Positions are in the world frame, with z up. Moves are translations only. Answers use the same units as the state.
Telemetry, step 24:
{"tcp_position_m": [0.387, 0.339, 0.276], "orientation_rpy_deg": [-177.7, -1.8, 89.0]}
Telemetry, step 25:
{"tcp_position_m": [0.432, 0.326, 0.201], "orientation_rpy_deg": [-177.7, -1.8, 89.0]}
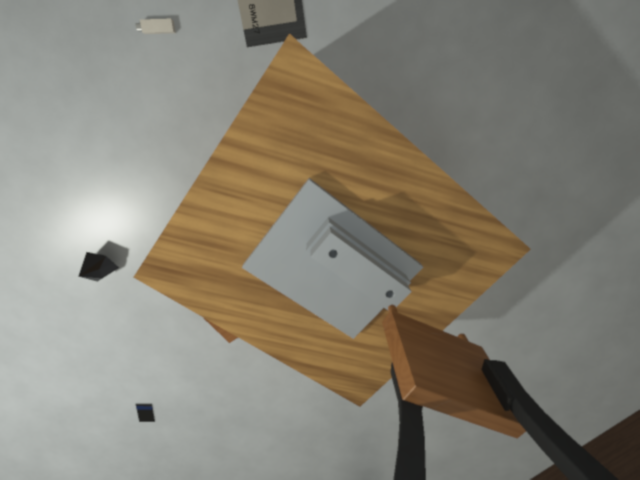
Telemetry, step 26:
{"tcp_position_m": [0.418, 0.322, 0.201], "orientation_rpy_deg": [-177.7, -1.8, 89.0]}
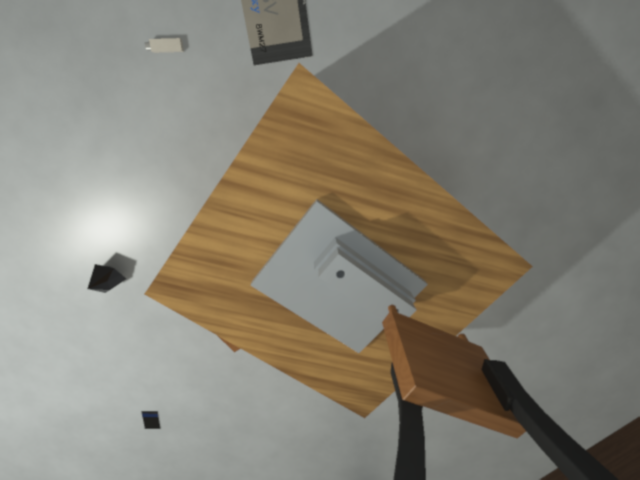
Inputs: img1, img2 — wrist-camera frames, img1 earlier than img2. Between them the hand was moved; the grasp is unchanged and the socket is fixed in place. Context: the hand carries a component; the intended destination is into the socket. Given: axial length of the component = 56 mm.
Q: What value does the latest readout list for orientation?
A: [-177.7, -1.8, 89.0]
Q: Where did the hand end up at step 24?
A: [0.387, 0.339, 0.276]
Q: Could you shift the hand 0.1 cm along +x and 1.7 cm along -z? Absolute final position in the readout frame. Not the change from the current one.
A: [0.419, 0.322, 0.184]
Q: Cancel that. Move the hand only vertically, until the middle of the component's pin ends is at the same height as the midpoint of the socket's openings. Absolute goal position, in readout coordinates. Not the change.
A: [0.418, 0.322, 0.172]
